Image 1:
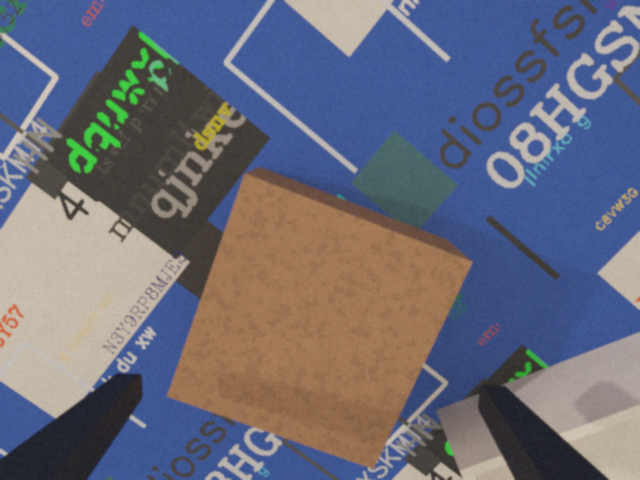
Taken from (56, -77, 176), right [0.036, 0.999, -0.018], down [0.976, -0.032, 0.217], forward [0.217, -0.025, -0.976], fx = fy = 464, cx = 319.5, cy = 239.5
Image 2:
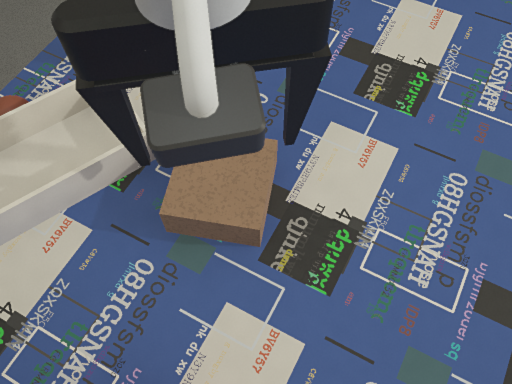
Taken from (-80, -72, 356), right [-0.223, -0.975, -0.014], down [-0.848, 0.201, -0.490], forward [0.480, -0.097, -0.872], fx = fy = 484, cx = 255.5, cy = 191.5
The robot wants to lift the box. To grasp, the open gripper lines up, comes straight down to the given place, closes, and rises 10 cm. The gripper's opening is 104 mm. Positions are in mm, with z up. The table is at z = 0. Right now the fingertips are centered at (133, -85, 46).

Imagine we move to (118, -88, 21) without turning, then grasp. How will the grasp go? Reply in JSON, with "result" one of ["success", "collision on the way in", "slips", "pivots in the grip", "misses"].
{"result": "success"}

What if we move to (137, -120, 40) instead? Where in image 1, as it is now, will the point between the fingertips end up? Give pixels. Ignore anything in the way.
(206, 395)

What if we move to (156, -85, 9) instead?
(315, 394)
